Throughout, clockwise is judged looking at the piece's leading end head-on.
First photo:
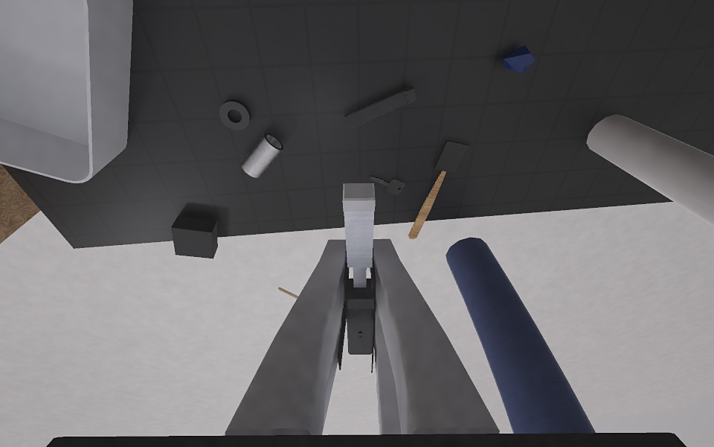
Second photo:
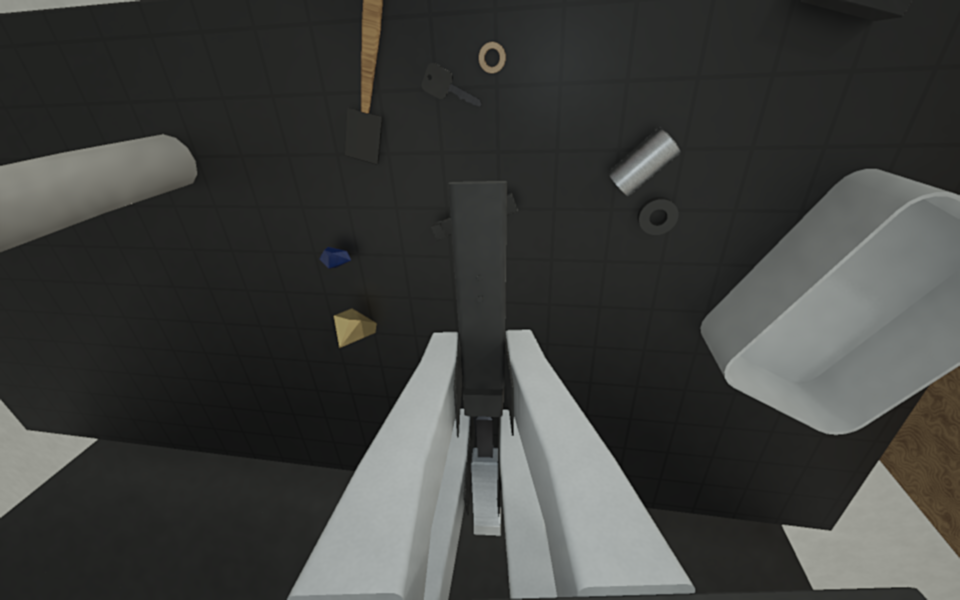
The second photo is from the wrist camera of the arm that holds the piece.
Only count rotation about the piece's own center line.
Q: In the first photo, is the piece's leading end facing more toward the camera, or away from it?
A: Toward
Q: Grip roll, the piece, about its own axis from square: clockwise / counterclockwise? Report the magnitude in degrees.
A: Counterclockwise, 5°
